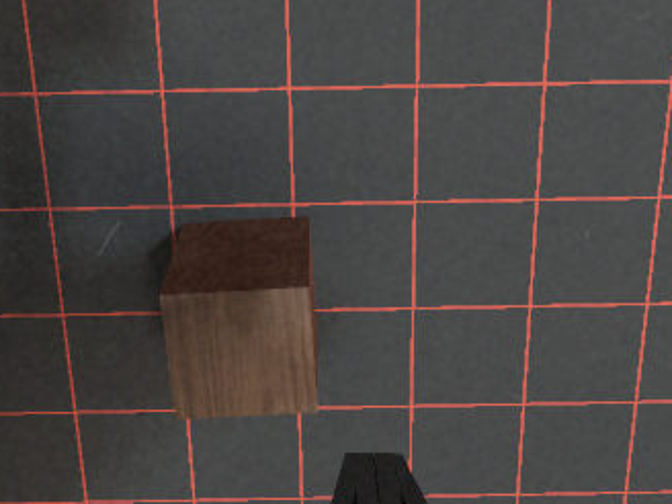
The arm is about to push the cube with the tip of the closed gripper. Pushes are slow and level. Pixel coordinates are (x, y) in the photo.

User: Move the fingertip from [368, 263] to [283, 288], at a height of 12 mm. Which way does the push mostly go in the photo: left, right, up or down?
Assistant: left

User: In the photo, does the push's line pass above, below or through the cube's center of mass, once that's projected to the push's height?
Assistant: Through it

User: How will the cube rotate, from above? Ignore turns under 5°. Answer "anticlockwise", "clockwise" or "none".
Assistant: none
